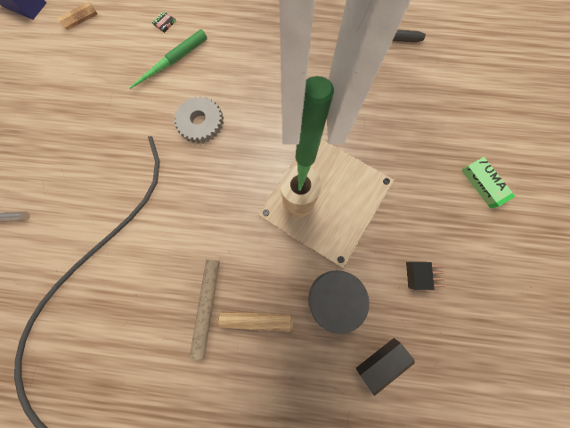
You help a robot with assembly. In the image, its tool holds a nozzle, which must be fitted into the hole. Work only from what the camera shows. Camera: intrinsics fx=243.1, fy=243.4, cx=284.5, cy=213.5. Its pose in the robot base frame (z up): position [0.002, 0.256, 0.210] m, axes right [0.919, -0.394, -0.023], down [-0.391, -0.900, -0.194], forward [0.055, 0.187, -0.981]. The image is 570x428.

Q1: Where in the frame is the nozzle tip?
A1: (299, 189)
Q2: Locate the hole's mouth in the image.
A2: (300, 184)
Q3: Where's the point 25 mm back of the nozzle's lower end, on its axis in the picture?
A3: (302, 175)
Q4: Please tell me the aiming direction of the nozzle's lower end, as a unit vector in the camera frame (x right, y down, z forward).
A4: [0.00, 0.23, 0.97]
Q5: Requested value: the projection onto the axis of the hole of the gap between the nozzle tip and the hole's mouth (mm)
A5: 1.1
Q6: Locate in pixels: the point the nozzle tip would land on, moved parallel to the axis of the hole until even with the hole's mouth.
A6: (299, 190)
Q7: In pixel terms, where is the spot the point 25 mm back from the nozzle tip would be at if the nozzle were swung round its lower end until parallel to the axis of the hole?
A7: (301, 176)
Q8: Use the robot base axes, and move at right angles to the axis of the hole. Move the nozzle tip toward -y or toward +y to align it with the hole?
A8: +y
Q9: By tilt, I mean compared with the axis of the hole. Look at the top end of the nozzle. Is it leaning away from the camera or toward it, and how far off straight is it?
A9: Away from the camera, 2 degrees
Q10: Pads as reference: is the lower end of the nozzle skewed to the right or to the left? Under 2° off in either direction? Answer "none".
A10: none
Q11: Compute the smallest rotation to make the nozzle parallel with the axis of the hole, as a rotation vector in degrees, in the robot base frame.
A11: [1, -2, 0]
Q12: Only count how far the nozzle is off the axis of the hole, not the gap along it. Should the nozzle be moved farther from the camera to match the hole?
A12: Yes
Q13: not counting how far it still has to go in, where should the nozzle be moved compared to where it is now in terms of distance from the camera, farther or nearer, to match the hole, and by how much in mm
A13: farther, 3.9 mm
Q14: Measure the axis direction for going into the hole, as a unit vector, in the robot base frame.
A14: [0.00, 0.00, -1.00]
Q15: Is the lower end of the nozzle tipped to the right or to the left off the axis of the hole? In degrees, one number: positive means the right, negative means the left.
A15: -1
